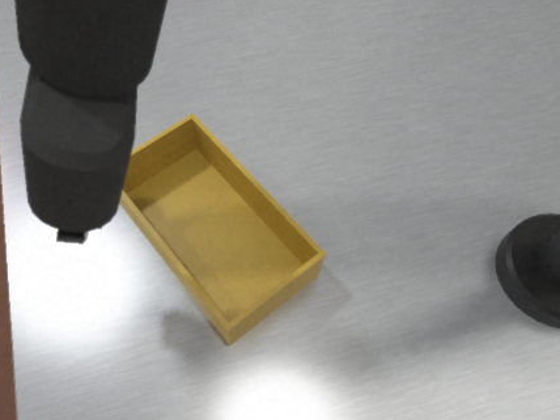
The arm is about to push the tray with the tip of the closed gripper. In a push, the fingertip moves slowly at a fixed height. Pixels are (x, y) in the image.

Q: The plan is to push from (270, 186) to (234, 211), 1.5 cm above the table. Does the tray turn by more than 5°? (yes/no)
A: no

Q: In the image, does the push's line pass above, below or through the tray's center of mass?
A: Through it

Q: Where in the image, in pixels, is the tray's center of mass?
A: (211, 227)

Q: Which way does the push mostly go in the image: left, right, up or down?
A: left
